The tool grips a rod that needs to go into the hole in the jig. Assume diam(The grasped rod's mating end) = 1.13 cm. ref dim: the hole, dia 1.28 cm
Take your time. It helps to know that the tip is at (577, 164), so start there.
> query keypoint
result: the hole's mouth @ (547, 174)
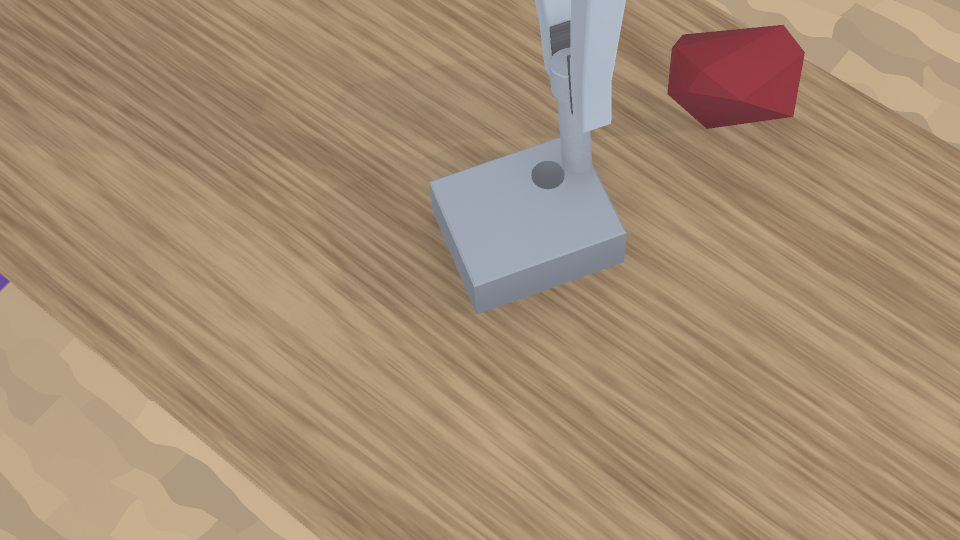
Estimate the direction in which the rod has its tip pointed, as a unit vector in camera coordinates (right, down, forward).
[0.10, 0.61, 0.79]
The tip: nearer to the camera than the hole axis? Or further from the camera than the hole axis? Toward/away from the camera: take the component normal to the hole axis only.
Further
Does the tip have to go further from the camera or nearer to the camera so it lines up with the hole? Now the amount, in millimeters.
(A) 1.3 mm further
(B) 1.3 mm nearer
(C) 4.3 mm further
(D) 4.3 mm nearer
D
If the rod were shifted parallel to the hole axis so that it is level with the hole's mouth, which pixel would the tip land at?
(577, 165)
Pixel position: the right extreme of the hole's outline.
(564, 175)
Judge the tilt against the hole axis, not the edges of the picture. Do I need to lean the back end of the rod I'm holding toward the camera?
Yes.
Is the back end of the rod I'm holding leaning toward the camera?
No.
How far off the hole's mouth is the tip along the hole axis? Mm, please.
0.9 mm
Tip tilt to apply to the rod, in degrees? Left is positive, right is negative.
+3.6°
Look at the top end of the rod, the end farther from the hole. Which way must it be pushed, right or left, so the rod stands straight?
Right
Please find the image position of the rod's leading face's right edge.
(588, 164)
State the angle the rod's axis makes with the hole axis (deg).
9.8°
